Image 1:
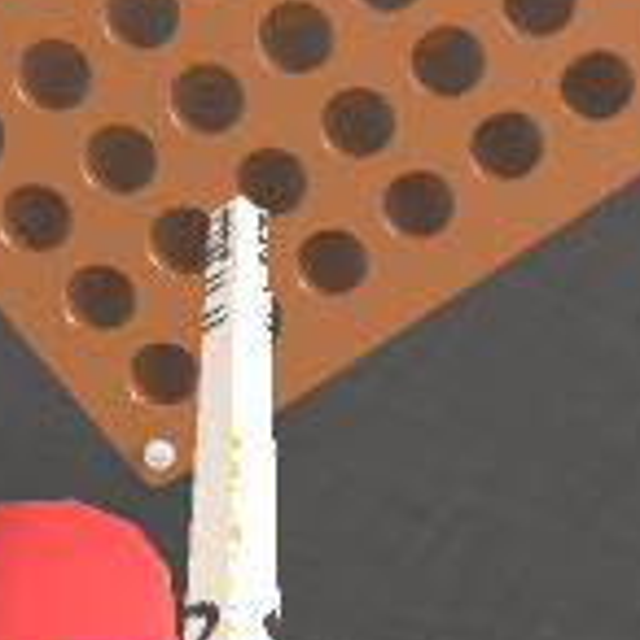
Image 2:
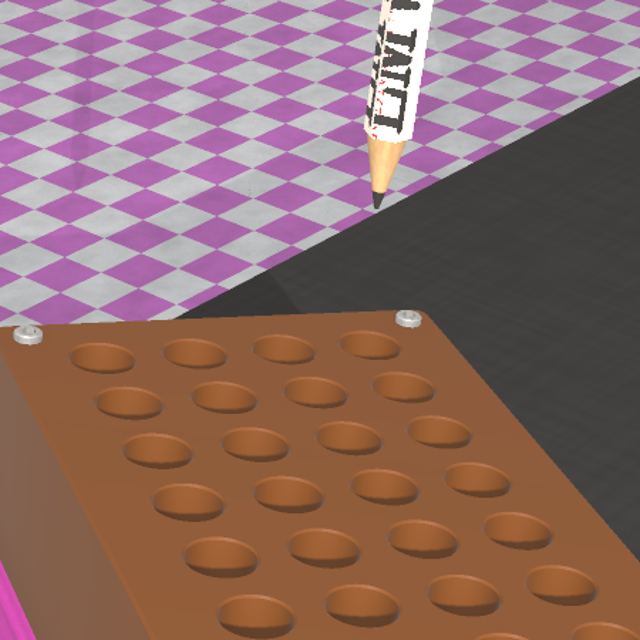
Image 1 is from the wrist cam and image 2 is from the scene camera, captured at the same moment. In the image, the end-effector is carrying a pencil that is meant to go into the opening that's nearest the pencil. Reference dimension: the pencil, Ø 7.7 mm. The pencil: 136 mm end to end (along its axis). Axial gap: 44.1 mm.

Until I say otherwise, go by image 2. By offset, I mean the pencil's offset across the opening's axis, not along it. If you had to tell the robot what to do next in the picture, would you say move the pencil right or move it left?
I'd say move it right.
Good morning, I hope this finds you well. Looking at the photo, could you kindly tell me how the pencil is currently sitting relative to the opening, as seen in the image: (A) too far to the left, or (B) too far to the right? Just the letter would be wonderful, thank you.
A
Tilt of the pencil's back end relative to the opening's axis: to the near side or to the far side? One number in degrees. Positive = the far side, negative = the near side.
0
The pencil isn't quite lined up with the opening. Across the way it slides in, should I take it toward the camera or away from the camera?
away
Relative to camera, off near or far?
Near
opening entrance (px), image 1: x=206, y=100
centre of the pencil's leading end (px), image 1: x=239, y=194
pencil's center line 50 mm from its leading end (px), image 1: x=237, y=351
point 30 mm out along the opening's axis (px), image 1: x=201, y=159
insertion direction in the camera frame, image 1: [-0.04, -0.33, 0.94]
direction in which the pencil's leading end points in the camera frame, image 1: [-0.04, -0.33, 0.94]
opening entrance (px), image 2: x=349, y=438
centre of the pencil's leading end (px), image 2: x=376, y=208
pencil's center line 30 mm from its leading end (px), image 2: x=403, y=30
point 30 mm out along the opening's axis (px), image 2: x=373, y=276
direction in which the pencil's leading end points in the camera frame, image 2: [-0.18, 0.91, 0.38]
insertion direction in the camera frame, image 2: [-0.18, 0.91, 0.38]
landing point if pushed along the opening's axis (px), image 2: x=339, y=451
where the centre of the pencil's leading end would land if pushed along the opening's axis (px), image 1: x=240, y=101
